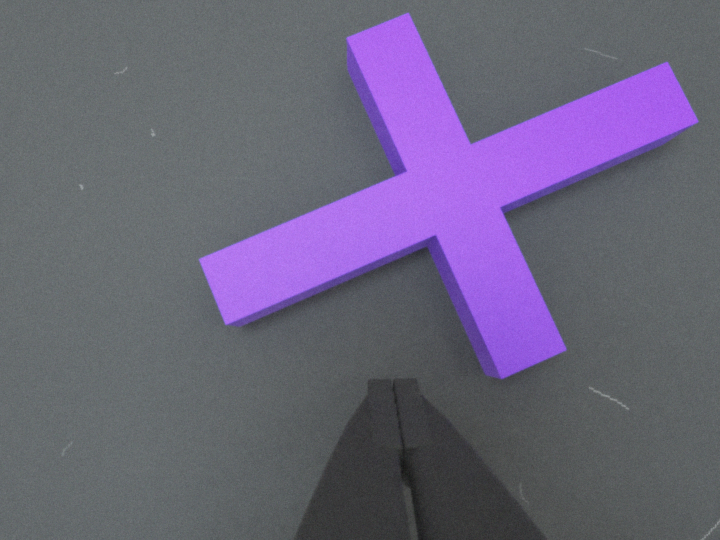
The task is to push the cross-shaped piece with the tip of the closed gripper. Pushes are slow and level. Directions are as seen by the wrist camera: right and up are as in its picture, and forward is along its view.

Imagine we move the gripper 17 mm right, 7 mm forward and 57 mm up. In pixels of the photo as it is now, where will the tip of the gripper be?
(450, 183)

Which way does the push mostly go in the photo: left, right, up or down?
up

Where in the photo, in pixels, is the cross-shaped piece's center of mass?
(447, 197)

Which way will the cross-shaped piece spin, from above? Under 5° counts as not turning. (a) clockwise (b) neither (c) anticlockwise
b
